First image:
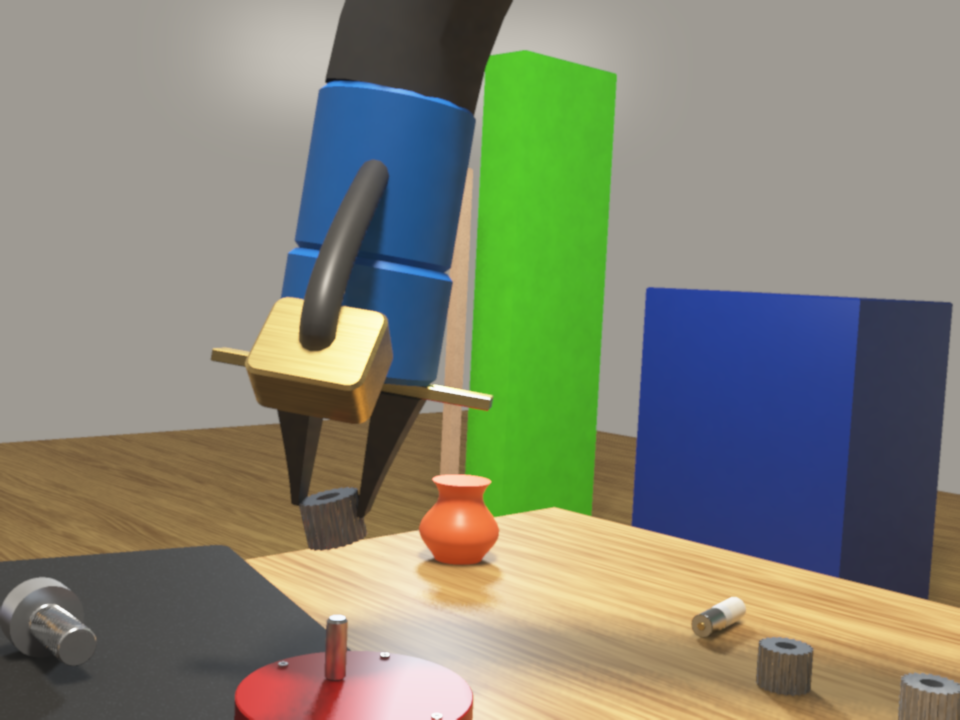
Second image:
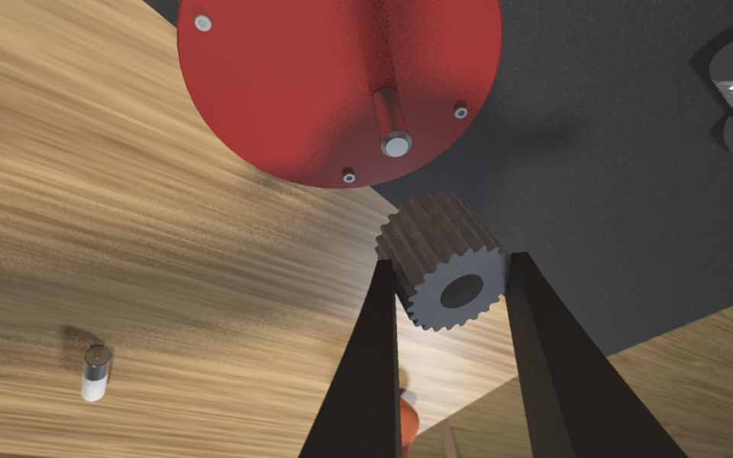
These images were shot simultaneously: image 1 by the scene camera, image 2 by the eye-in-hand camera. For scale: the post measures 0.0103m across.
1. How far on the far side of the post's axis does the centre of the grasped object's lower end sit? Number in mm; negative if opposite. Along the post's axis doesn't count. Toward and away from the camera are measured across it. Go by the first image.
2.6

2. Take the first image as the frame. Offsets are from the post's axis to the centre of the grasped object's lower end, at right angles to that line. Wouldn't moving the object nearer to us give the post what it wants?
Yes

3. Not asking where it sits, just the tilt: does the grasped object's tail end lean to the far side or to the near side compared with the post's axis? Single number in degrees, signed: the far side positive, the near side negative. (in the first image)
-1
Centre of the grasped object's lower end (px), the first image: (337, 540)
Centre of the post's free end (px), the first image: (337, 617)
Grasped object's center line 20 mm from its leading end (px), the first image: (329, 500)
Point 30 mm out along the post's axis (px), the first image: (339, 555)
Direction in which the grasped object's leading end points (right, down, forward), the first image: [0.20, 0.97, 0.12]
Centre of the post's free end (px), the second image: (397, 147)
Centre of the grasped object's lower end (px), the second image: (423, 234)
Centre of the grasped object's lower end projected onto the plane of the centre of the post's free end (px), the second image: (402, 152)
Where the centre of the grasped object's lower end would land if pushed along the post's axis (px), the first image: (334, 615)

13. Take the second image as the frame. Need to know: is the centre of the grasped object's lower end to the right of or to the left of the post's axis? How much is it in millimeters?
Right, 1.4 mm
